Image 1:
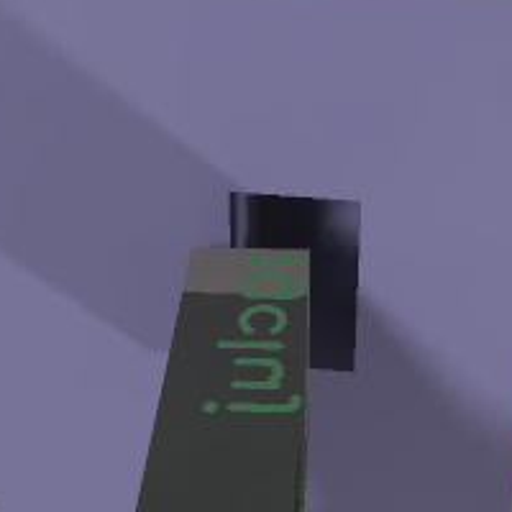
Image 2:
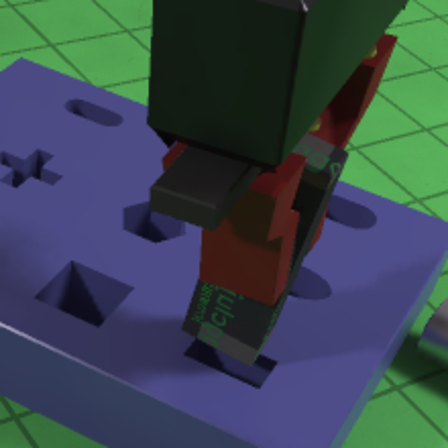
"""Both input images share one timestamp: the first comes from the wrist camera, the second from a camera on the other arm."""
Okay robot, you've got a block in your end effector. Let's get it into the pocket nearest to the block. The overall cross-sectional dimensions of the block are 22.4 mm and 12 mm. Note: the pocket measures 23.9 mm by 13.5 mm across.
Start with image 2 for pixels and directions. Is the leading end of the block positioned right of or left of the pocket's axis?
left
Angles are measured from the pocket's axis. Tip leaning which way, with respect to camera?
Away from the camera.
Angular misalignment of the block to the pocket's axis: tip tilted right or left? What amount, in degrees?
left, 5°
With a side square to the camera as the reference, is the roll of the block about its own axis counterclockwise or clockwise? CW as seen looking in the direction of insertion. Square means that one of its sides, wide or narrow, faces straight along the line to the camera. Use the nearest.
clockwise
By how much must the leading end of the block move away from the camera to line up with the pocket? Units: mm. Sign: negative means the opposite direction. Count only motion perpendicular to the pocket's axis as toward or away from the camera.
-5
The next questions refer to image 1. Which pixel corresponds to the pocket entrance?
x=294, y=285
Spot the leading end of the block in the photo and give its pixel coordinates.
x=252, y=332
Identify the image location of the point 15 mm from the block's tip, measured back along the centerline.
x=239, y=445
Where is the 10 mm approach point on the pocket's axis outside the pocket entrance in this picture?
x=282, y=360
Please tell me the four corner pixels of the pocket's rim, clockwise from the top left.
x=228, y=191, x=361, y=201, x=354, y=372, x=232, y=362
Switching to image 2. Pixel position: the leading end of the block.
x=224, y=337
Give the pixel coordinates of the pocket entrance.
x=230, y=358
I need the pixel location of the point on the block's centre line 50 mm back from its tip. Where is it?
x=276, y=200
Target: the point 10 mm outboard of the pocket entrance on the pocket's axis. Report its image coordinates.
x=237, y=331
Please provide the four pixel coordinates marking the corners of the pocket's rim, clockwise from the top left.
x=203, y=328, x=278, y=362, x=259, y=389, x=182, y=354
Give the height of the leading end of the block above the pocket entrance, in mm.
3 mm
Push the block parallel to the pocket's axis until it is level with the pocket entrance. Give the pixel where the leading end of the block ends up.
x=222, y=344
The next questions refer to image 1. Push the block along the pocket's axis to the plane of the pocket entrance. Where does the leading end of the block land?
x=256, y=314
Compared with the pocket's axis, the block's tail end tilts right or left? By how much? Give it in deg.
right, 3°
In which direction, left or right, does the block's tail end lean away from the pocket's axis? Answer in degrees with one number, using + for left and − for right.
-3
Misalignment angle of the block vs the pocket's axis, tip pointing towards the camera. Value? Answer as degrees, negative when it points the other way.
-6
